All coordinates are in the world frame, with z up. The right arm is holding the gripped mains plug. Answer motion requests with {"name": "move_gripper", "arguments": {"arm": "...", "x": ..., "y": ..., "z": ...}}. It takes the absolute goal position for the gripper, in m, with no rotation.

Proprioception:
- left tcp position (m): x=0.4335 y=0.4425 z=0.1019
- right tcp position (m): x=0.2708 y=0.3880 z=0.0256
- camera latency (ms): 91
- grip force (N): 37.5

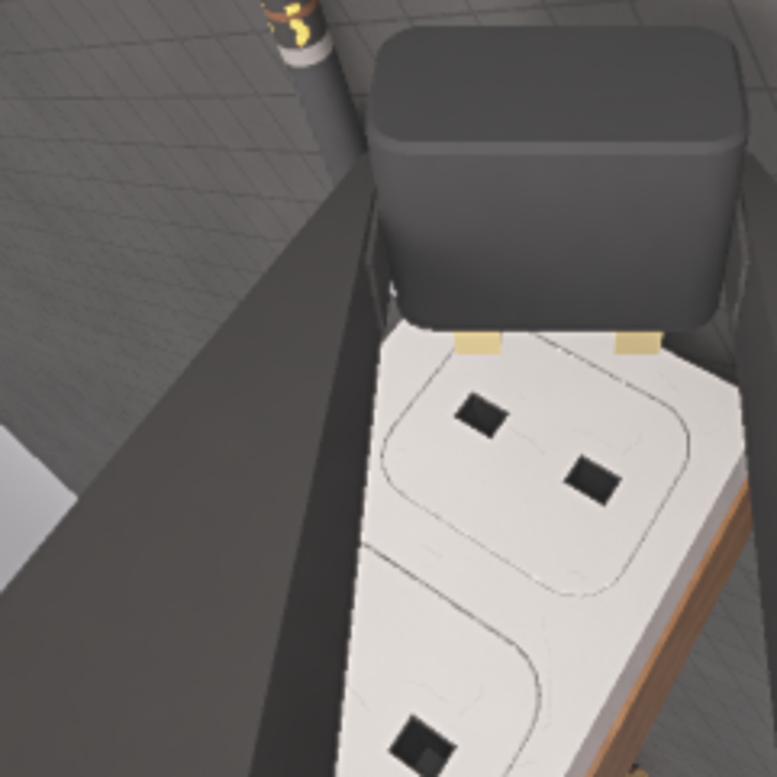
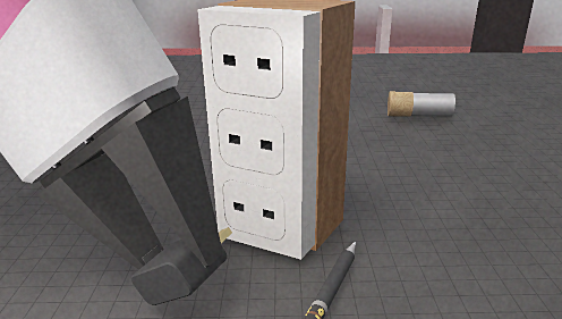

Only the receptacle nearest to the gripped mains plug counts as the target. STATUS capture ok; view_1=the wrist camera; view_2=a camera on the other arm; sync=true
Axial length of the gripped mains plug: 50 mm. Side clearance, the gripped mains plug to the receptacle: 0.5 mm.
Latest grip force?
37.5 N

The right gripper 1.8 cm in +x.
{"name": "move_gripper", "arguments": {"arm": "right", "x": 0.2888, "y": 0.3880, "z": 0.0256}}
